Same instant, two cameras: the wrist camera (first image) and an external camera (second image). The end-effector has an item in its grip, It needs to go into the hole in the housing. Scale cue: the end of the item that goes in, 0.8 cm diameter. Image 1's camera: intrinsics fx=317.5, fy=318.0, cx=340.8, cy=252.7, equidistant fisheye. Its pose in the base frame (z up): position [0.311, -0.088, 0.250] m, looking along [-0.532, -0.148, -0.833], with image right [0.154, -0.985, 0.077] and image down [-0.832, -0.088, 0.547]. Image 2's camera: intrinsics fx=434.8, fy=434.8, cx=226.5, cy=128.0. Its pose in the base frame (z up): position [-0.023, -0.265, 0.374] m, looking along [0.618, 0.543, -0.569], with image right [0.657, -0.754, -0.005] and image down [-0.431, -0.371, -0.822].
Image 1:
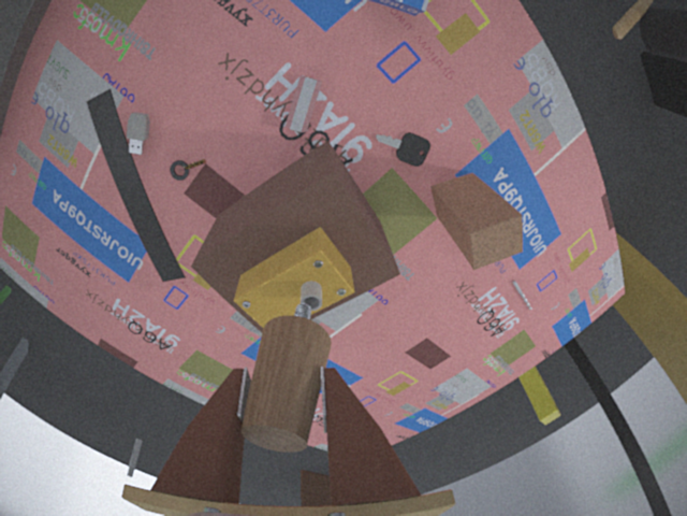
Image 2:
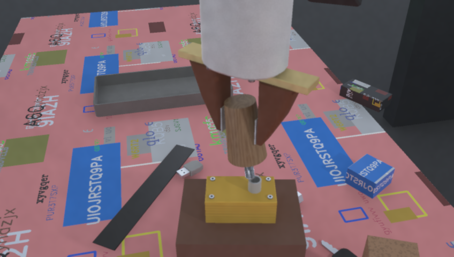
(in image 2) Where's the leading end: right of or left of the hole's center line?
Left

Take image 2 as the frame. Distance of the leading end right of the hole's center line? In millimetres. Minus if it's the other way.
-4

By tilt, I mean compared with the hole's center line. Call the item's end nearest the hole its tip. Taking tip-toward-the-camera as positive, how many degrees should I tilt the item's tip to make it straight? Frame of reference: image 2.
-4.1 degrees

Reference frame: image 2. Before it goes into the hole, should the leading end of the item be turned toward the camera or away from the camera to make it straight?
away

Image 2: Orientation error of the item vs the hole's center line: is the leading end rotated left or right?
Right
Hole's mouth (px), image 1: [311, 303]
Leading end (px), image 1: [304, 308]
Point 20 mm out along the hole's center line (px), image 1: [311, 331]
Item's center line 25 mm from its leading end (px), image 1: [295, 346]
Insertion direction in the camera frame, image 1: [-0.08, -0.55, 0.83]
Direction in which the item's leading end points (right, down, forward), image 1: [0.08, -0.55, 0.83]
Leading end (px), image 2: [250, 176]
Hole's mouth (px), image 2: [254, 179]
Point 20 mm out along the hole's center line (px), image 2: [255, 161]
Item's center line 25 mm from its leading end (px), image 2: [246, 152]
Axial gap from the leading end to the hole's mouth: 2 mm
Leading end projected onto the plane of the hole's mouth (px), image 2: [250, 178]
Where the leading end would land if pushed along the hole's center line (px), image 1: [304, 305]
